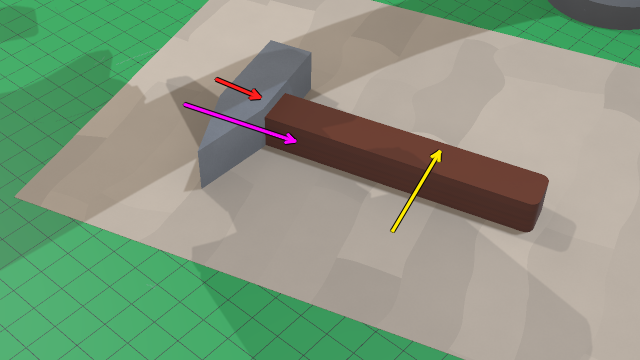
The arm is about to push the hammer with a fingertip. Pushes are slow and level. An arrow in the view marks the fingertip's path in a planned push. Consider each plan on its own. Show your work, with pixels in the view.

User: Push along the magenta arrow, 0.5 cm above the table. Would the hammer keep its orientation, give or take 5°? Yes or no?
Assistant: Center of mass: [269, 108]
Path: [185, 104] to [294, 141]
Looking along the push, its line passes 1.0 cm right of the center of mass.
Pushing on the right turns it counterclockwise.
Answer: No

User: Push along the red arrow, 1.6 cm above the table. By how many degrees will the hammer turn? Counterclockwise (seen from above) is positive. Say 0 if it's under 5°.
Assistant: Center of mass: [269, 108]
Path: [216, 79] to [259, 97]
Looking along the push, its line passes 0.2 cm left of the center of mass.
That leaves almost no lever to turn it.
Answer: 0
